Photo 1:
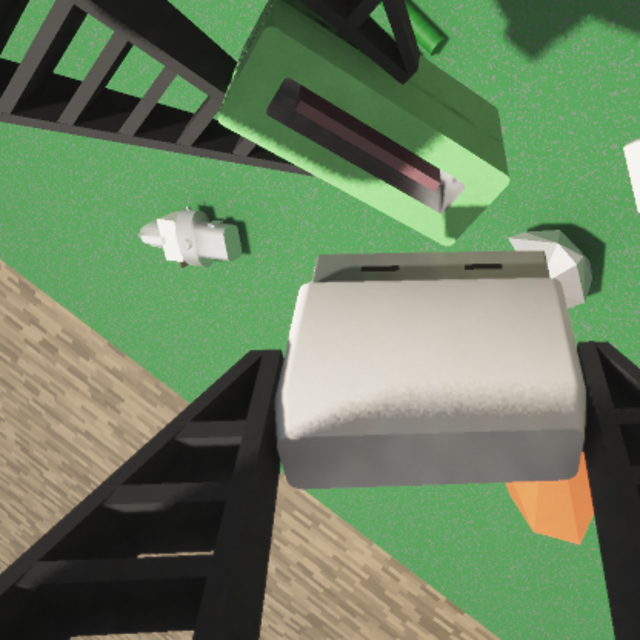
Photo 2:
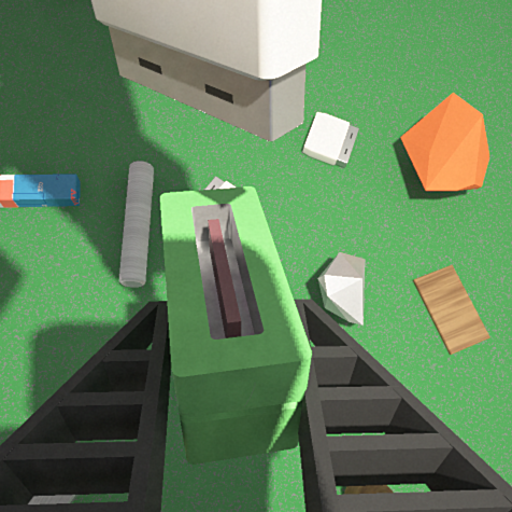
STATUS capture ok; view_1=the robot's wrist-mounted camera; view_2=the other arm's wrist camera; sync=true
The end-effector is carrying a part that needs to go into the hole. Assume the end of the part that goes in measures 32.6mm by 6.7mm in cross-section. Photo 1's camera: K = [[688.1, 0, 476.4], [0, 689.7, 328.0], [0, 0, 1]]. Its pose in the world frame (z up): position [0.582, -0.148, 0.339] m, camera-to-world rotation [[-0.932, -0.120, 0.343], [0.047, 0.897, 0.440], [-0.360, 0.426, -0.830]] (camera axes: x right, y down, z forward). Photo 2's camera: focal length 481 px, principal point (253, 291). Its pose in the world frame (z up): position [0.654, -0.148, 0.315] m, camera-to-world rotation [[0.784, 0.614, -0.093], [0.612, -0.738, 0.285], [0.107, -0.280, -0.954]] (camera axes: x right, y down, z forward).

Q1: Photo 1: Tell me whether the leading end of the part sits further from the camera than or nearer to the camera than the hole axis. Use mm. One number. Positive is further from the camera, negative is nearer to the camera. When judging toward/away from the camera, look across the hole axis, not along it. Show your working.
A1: Photo 1: leading end at (432, 270), hole at (371, 151)
Photo 2: leading end at (203, 97), hole at (222, 260)
Let g be the gap along the axis, d the offset away from photo 1's camera, and s the offset to the right in photo 1
s ≈ 9.7 mm
In photo 1 it looks 15.7 mm out along the axis: 0.54 g + 0.84 d - 0.07 s = 15.7
In photo 2 it looks 23.9 mm out along the axis: 0.78 g + 0.39 d + 0.5 s = 23.9
Solving: g = 21.6 mm, d = 5.6 mm
So: 5.6

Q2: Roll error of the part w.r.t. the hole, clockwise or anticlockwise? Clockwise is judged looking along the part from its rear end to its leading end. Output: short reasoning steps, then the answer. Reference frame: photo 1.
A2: Across its leading end, its midline runs from (320, 272) to (543, 267)
Matched to the hole, that would run from (334, 214) to (517, 318)
So it's rolled about 37° anticlockwise
So: Anticlockwise

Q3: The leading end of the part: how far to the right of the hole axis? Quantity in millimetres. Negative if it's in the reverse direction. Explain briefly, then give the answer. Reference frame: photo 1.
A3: Leading end at (432, 270), hole at (371, 151)
Gap along the axis ≈ 21.9 mm
Pushed straight in, it lands at (430, 182)
Its miss has a component of 59.5 px to the right
Scale that way ≈ 6.12 px/mm
Offset = 59.5 / 6.12 = 9.7 mm
So: 9.7

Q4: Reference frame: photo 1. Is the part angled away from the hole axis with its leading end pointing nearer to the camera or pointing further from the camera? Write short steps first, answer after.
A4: Leading end at (432, 270)
30 mm back along its center line: (433, 429)
If it were straight, that would be at (437, 443)
The difference has a component of 12.6 px nearer to the camera
At about 4.98 px/mm, that's 12.6 / 4.98 = 2.5 mm
Its rear end leans asin(2.5 / 30) = 5° that way, so its leading end points further from the camera
So: Further

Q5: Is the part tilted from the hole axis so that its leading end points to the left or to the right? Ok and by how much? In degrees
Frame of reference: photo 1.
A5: 1° right

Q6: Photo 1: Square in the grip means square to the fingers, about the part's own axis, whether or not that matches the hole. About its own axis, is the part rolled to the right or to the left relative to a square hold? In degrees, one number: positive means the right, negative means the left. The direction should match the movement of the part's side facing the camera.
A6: -1
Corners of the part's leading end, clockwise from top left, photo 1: (316, 253), (545, 249), (541, 285), (323, 290)
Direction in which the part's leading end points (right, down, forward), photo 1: [-0.05, -0.67, 0.74]
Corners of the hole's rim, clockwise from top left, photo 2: (190, 206), (230, 203), (264, 333), (210, 340)
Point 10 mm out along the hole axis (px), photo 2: (220, 207)
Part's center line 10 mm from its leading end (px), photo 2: (195, 23)
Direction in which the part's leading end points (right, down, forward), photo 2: [0.04, 0.68, 0.73]
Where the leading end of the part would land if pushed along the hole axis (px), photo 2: (210, 222)
